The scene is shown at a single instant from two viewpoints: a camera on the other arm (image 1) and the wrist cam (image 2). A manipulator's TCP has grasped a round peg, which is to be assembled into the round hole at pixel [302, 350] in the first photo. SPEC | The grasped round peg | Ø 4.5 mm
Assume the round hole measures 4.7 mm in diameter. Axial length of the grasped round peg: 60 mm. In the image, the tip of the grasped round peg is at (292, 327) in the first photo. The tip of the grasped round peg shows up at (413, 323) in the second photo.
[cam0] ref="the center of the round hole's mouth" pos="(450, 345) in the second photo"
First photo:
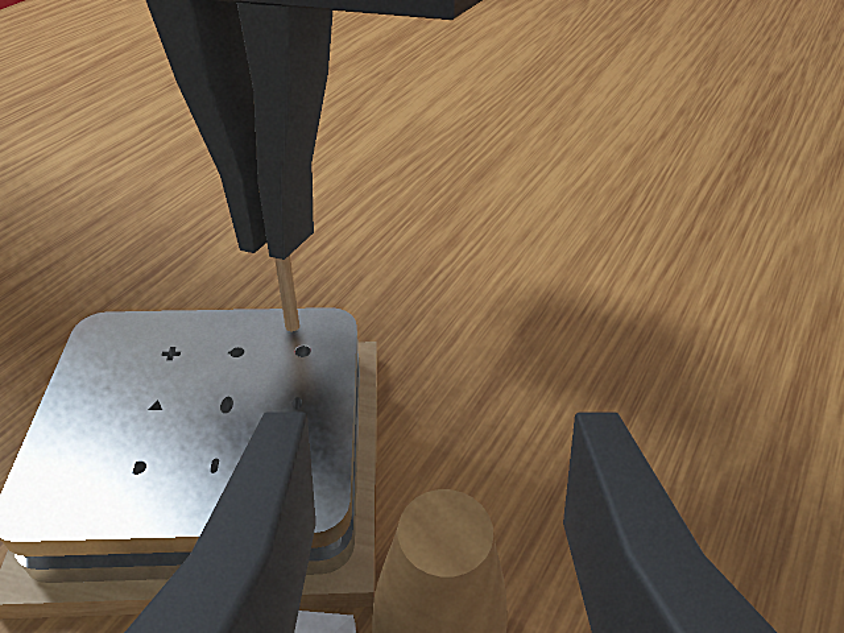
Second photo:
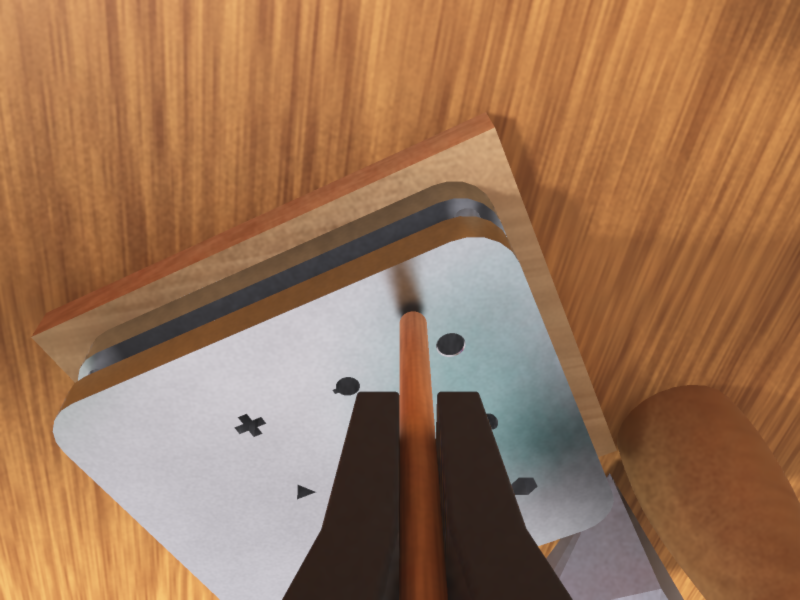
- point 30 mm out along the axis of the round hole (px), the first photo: (291, 276)
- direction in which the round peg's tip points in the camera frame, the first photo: [0.01, 0.82, 0.58]
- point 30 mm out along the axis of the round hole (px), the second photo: (482, 478)
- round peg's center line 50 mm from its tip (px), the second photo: (422, 558)
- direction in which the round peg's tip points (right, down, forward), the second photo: [0.00, -0.43, 0.90]
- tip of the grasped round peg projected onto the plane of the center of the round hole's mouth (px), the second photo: (412, 317)
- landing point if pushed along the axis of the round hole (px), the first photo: (293, 331)

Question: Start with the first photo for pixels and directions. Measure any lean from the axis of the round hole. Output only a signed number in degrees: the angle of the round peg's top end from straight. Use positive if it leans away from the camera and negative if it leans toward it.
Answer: 9.1

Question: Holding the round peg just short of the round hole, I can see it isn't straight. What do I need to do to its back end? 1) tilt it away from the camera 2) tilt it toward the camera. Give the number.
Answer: 2

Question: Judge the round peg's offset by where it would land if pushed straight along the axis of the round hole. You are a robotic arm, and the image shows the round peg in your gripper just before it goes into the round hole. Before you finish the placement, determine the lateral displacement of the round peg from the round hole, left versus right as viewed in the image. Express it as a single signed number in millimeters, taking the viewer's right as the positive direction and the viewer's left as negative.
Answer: -1.9 mm

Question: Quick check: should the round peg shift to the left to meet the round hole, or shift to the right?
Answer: It should shift to the right.

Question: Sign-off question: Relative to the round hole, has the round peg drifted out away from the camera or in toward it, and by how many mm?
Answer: Out away from the camera, 9.0 mm

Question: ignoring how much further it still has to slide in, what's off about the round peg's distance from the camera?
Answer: it's too far
